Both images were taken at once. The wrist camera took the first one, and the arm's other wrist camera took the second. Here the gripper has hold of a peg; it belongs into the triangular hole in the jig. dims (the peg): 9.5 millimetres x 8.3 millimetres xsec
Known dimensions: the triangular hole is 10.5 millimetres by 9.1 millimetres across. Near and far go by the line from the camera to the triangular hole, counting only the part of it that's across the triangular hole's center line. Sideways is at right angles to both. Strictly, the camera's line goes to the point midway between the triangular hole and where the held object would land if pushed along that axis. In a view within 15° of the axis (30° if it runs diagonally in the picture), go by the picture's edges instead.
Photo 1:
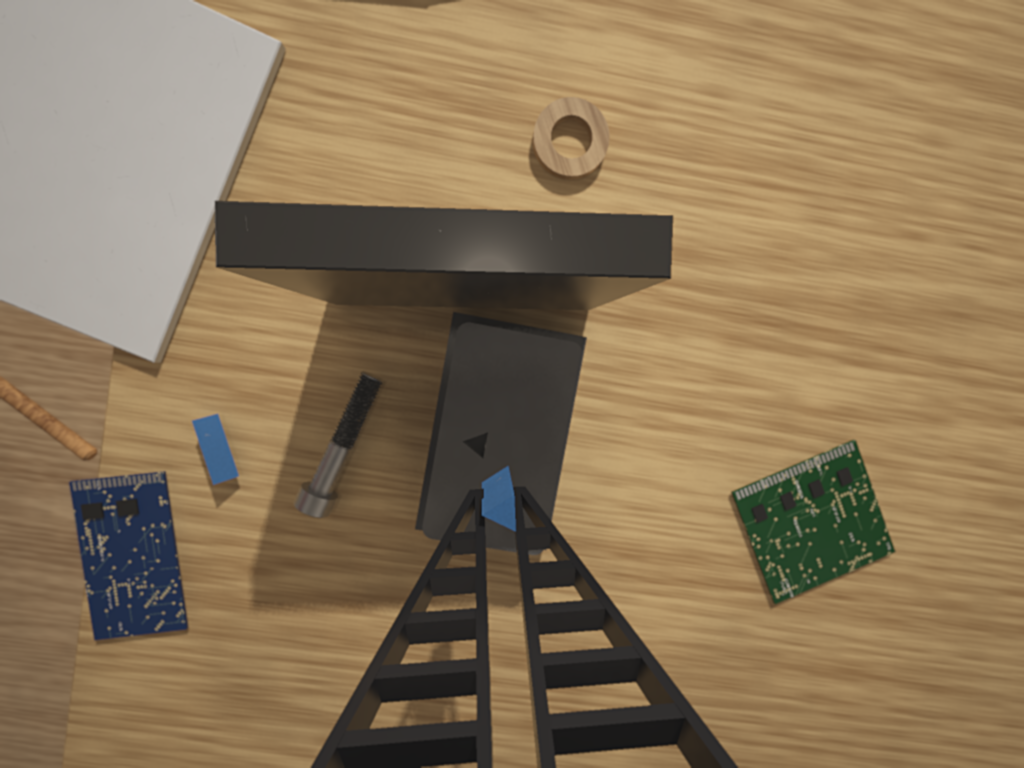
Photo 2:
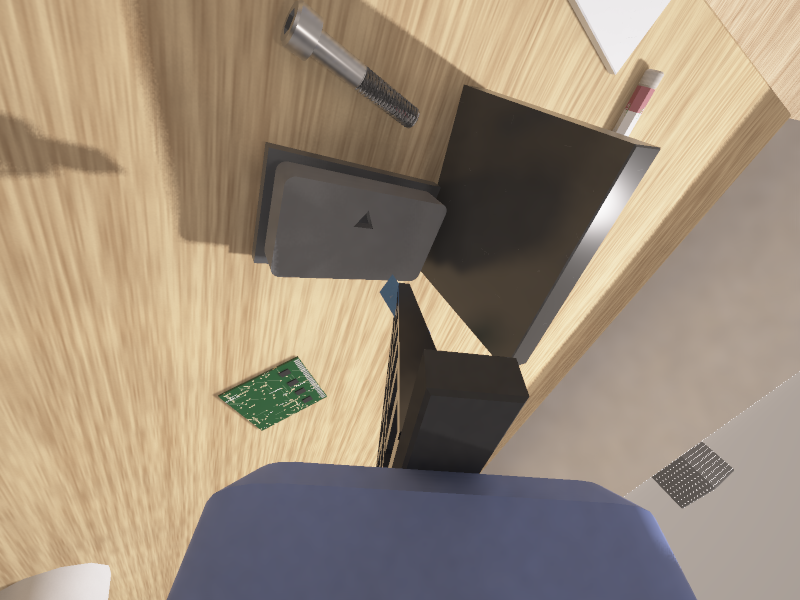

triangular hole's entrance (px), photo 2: (365, 222)
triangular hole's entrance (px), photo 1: (477, 444)
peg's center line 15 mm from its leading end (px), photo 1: (501, 497)
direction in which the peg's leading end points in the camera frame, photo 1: [-0.06, -0.10, 0.99]
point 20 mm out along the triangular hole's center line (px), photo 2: (381, 243)
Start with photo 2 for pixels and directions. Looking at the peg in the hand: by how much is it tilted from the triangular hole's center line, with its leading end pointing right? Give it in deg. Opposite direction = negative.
+2
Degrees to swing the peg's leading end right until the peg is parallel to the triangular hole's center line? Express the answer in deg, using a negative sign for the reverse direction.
-2
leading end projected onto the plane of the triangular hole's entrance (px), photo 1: (496, 454)
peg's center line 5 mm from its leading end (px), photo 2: (395, 292)
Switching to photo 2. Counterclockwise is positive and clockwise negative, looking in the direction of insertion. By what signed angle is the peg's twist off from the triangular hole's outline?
+13°
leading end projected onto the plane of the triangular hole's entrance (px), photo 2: (356, 235)
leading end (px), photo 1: (499, 481)
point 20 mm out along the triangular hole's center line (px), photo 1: (477, 454)
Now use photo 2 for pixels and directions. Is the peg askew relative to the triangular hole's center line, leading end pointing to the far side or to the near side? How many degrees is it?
1° to the far side
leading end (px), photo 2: (390, 285)
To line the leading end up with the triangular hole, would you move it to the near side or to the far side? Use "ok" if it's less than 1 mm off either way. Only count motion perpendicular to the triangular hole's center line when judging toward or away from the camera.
near side
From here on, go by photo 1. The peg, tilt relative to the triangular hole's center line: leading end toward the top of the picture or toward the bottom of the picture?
up
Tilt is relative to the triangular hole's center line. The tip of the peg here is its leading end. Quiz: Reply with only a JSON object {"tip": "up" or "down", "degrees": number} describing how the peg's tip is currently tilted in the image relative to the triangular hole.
{"tip": "up", "degrees": 2}
